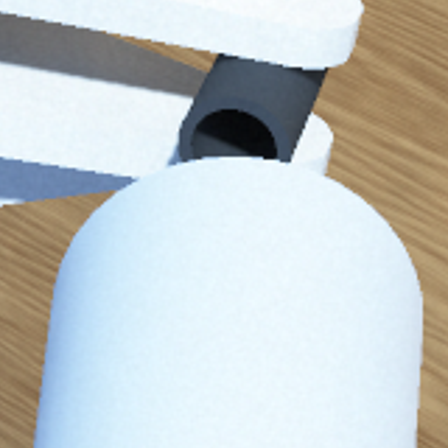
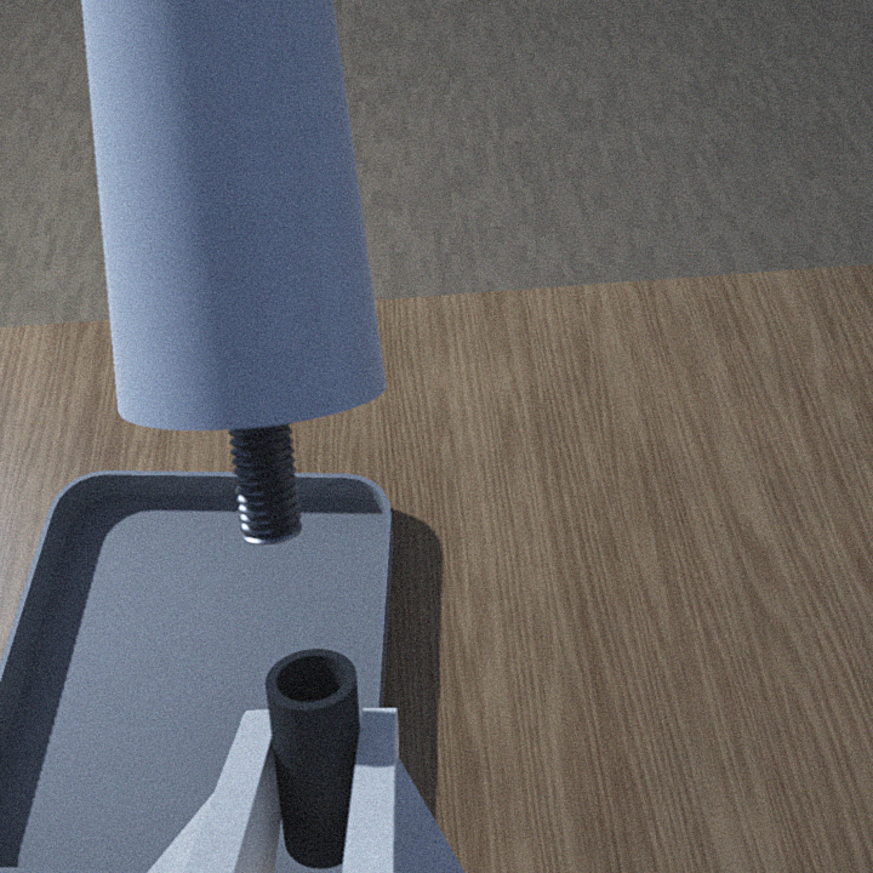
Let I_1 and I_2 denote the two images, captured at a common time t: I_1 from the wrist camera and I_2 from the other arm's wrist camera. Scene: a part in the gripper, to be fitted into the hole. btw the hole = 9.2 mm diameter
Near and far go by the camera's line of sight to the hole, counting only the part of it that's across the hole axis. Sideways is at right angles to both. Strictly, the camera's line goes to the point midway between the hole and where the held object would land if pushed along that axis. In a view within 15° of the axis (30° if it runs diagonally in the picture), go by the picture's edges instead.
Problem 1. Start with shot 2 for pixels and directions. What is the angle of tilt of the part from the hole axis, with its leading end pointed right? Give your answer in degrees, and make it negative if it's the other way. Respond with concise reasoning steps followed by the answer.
Leading end at (272, 533)
50 mm back along its center line: (225, 124)
If it were straight, that would be at (228, 126)
The difference has a component of 4.0 px left
At about 9.37 px/mm, that's 4.0 / 9.37 = 0.4 mm
Its rear end leans asin(0.4 / 50) = 0° that way
So: 0
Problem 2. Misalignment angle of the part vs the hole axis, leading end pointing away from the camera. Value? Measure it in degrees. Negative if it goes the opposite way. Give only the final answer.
-9
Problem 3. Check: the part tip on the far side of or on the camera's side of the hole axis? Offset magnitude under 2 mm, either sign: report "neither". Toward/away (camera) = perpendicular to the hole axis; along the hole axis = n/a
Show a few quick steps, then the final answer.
Shot 2: leading end at (272, 533), hole at (311, 678)
Shot 1: leading end at (248, 216), hole at (233, 148)
Let g be the gap along the axis, d the offset away from shot 2's camera, and s the offset to the right in shot 2
s ≈ -3.2 mm
In shot 2 it looks 18.6 mm out along the axis: 0.76 g + 0.65 d + 0.01 s = 18.6
In shot 1 it looks 4.1 mm across the axis (right is positive): 0.92 d + 0.39 s = 4.1
Solving: g = 19.5 mm, d = 5.8 mm
So: Far side
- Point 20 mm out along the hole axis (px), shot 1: (189, 242)
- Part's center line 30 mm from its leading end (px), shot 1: (231, 393)
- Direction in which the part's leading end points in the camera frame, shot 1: [-0.05, -0.44, 0.90]
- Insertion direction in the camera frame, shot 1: [0.11, -0.44, 0.89]
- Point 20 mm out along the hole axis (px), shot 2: (299, 551)
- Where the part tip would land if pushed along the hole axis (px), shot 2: (285, 653)
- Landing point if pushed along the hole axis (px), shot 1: (287, 125)
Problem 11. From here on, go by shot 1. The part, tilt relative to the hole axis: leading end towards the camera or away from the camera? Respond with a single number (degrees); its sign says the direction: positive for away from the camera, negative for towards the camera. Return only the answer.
4
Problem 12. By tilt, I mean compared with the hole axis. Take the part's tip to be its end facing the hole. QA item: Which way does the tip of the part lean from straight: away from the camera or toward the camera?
The tip leans 4° away from the camera.
